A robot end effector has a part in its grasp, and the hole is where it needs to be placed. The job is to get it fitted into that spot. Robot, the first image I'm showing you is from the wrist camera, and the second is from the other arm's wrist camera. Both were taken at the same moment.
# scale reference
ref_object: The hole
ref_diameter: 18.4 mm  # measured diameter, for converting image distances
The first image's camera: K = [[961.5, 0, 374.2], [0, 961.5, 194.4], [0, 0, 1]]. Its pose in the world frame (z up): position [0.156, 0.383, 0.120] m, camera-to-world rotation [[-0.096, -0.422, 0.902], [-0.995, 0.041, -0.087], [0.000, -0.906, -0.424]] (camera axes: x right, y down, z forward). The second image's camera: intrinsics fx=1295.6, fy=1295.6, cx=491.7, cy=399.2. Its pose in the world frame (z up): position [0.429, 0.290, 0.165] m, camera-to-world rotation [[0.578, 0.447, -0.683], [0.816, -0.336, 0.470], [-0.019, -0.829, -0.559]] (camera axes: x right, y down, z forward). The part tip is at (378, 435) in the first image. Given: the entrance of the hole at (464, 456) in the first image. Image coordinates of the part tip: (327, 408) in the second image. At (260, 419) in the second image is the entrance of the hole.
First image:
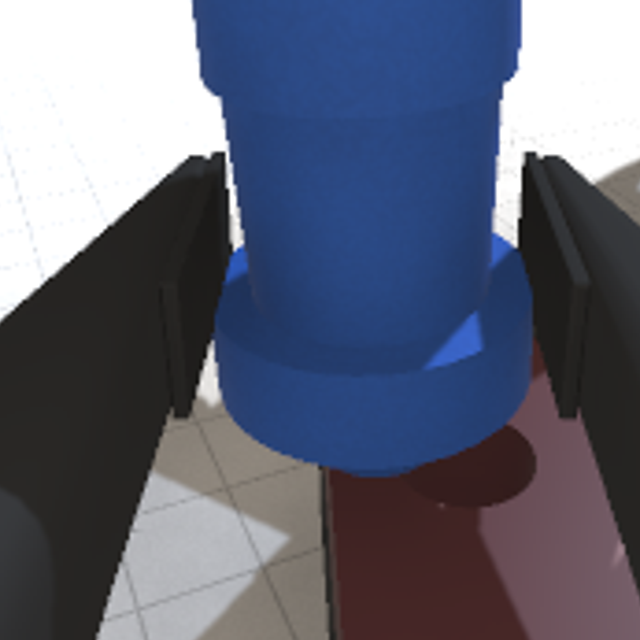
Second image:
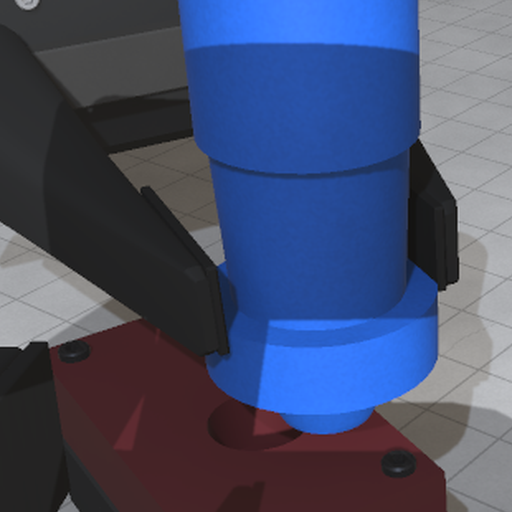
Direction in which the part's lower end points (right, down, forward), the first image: [0.04, 0.90, 0.43]
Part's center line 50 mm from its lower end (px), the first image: (360, 73)

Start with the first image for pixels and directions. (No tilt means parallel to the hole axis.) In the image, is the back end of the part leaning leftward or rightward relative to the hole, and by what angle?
Leftward, 2.2°

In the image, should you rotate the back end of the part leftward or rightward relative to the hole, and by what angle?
Rightward, 2.2°
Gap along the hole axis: 0.05 cm
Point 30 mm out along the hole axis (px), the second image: (237, 267)
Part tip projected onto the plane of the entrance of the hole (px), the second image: (327, 410)

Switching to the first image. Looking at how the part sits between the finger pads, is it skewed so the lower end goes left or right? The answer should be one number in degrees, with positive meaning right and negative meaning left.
2.3

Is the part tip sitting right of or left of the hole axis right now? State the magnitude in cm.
Left, 1.14 cm

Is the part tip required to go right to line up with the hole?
Yes
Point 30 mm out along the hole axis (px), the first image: (475, 251)
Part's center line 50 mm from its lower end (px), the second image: (309, 137)
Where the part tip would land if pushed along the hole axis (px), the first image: (378, 438)

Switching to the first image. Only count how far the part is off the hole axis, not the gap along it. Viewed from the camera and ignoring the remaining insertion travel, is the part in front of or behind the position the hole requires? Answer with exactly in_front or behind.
behind
